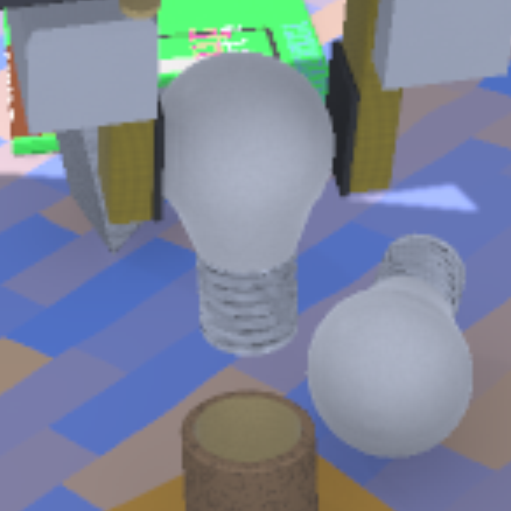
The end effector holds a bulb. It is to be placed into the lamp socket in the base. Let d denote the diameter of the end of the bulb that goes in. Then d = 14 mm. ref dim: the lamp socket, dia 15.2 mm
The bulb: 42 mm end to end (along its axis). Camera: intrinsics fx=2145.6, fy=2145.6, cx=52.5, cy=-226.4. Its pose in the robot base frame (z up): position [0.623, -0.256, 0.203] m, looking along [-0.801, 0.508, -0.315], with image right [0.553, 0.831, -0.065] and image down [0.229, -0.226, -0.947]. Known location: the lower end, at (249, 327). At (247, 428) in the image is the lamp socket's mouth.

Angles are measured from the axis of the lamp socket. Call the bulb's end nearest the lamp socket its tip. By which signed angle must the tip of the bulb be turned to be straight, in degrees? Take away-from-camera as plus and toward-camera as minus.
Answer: -3°

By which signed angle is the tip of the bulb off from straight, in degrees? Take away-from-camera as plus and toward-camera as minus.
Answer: +3°

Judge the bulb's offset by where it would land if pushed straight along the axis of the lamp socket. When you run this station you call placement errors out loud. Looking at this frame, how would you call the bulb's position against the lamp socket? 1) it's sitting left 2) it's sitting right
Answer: 2

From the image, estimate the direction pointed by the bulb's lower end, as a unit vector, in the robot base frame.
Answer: [-0.05, 0.04, -1.00]

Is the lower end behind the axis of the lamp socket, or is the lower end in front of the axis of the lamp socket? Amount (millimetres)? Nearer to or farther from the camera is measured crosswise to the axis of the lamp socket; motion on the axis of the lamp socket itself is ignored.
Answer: 0.2 mm behind

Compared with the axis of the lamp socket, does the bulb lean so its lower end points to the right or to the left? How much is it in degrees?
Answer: 0 deg

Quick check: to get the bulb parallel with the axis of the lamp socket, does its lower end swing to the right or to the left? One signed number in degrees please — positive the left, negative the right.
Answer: 0

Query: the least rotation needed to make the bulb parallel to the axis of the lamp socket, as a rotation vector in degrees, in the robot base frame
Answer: [-2, -3, 0]

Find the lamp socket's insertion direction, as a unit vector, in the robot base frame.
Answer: [0.00, 0.00, -1.00]

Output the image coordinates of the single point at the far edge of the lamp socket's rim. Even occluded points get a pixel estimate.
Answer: (246, 396)

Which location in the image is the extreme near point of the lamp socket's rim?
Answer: (249, 461)

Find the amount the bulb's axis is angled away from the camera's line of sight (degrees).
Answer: 54

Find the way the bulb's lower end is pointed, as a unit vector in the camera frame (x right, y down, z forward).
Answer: [0.07, 0.93, 0.37]

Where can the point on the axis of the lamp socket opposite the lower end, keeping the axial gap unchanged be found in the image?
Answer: (243, 328)

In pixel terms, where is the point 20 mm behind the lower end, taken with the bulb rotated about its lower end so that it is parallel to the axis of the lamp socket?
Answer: (244, 199)

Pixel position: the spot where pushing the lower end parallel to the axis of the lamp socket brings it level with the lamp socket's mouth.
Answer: (253, 427)
